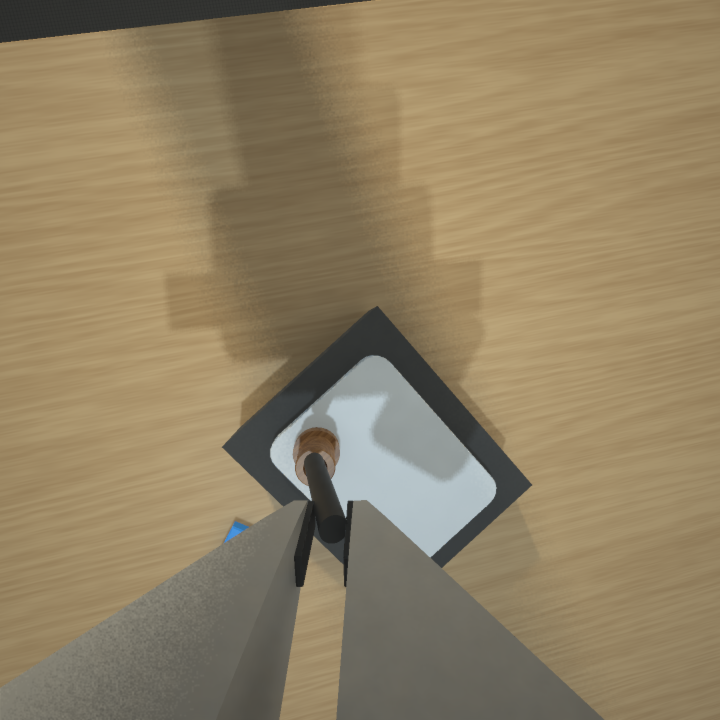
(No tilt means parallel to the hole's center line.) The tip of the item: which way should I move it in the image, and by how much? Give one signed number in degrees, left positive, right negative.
-8°

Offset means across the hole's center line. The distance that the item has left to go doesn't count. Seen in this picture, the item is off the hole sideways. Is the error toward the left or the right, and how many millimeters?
Toward the left, 0.6 mm

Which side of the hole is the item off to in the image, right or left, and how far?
Left, 0.6 mm

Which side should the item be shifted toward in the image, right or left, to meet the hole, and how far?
Right, 0.6 mm

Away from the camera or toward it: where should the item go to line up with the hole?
Away from it

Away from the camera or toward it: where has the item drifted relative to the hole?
Toward it
